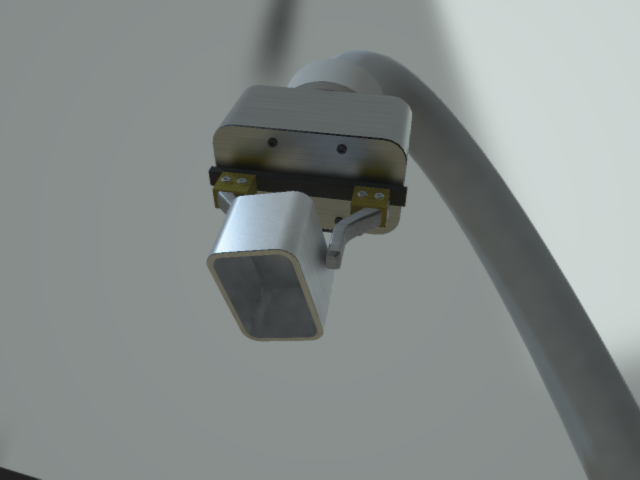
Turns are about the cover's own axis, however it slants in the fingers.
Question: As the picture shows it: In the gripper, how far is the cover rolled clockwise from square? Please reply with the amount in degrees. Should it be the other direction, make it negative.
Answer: -13
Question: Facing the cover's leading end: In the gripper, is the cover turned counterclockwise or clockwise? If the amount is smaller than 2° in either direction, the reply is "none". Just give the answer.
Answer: Counterclockwise
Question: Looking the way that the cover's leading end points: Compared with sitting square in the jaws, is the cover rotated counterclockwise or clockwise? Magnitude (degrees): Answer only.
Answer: Clockwise, 13°
